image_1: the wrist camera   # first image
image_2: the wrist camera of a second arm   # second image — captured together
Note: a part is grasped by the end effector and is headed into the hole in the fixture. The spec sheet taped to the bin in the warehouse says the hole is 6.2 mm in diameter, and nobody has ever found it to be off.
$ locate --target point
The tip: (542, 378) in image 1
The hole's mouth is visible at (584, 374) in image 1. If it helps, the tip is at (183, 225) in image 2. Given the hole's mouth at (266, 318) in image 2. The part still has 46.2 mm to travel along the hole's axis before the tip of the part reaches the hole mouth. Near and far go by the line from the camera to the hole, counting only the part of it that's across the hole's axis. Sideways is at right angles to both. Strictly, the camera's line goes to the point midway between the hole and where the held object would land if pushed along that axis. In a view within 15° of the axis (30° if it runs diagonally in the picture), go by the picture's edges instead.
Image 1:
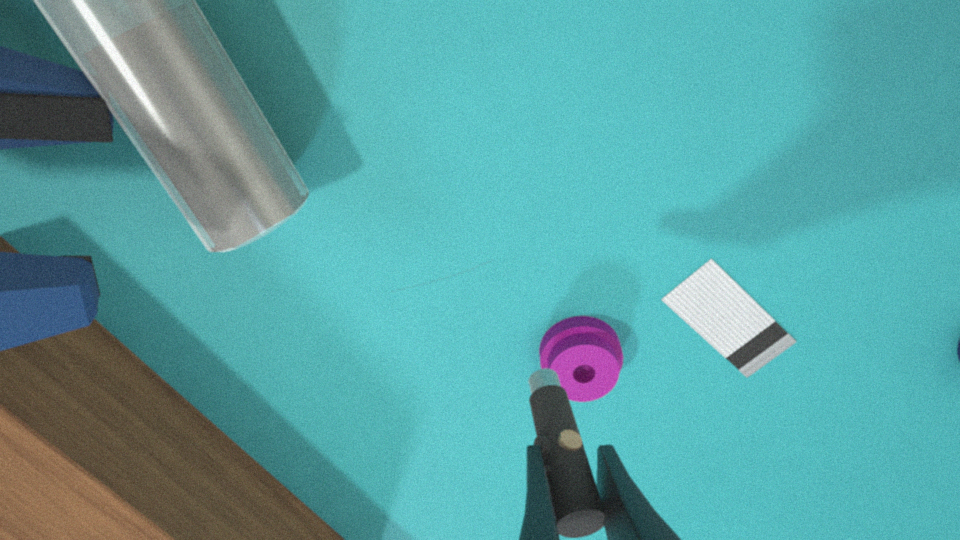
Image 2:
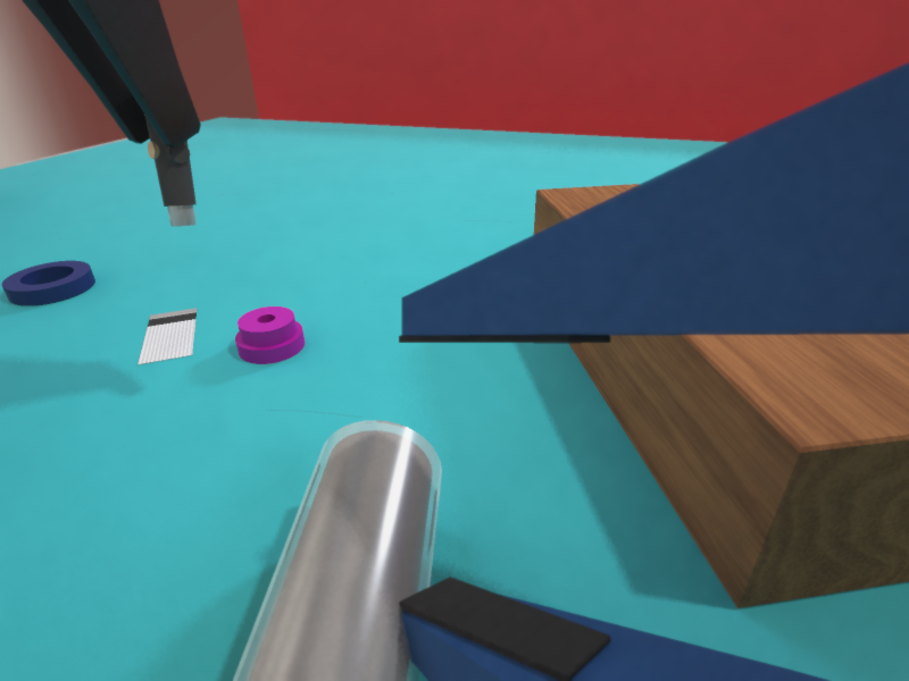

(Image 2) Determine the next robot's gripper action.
Swing the part's back end 4 degrees left and 14 degrees closer to the camera, pivoting on its tip. Shift the part 16.0 mm right and 32.6 mm farther from the camera. Then push it straight in.
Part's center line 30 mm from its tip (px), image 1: (579, 516)
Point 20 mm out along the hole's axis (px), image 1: (593, 422)
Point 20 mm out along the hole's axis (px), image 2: (254, 265)
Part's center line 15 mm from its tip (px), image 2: (172, 162)
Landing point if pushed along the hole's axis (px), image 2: (225, 377)
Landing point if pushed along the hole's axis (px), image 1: (531, 267)
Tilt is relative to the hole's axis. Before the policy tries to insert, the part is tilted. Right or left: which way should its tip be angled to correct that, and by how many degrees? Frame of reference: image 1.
Right, 6 degrees
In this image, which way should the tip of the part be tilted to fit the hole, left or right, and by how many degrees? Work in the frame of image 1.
Right, 6 degrees
